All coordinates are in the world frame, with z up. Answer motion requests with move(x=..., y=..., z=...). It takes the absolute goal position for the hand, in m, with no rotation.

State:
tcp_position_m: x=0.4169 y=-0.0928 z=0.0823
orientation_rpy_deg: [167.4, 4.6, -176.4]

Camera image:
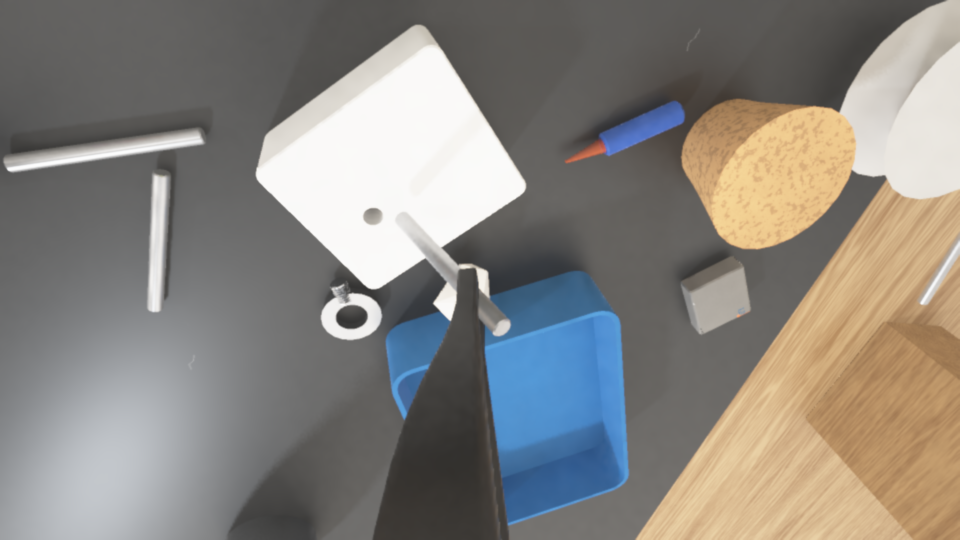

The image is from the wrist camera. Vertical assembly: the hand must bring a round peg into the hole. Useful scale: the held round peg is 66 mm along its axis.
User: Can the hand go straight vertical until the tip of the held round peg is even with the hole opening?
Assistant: move(x=0.4169, y=-0.0928, z=0.0764)
